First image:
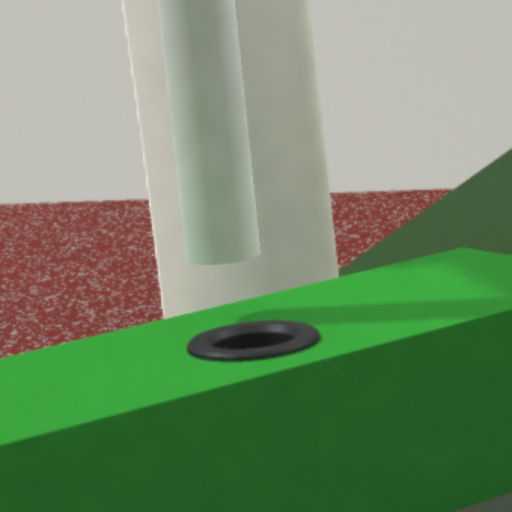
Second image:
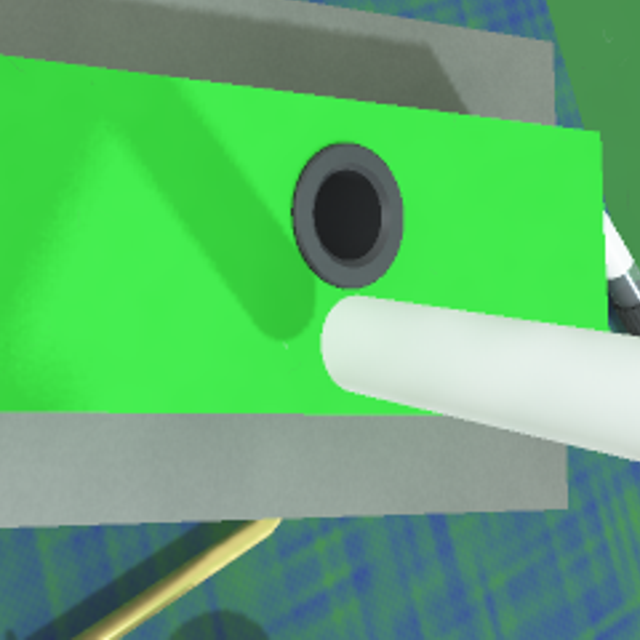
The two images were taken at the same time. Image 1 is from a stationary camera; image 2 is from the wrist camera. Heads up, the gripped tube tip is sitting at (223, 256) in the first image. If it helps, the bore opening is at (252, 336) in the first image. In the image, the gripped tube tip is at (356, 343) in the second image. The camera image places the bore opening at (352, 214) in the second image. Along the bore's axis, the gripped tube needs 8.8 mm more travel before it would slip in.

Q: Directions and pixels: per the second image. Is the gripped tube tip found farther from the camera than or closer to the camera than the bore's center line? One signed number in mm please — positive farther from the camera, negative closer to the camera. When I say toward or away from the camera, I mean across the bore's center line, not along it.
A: -5
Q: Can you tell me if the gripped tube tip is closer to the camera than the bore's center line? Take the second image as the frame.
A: Yes
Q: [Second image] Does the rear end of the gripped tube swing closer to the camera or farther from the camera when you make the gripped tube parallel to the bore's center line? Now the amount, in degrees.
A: 0°
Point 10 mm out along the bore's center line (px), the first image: (245, 268)
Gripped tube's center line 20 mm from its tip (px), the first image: (209, 126)
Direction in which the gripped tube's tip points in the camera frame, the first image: [0.11, 0.98, 0.17]
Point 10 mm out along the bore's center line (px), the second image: (398, 218)
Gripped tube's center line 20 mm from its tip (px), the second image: (463, 363)
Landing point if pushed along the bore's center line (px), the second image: (316, 335)
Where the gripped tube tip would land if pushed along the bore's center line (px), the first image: (229, 313)
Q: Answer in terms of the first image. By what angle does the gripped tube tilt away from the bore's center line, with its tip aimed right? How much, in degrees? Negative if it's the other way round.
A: 0
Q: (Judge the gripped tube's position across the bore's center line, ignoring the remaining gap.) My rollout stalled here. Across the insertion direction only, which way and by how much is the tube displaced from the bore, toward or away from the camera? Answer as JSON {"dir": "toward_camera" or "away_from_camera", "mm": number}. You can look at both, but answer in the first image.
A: {"dir": "away_from_camera", "mm": 16}
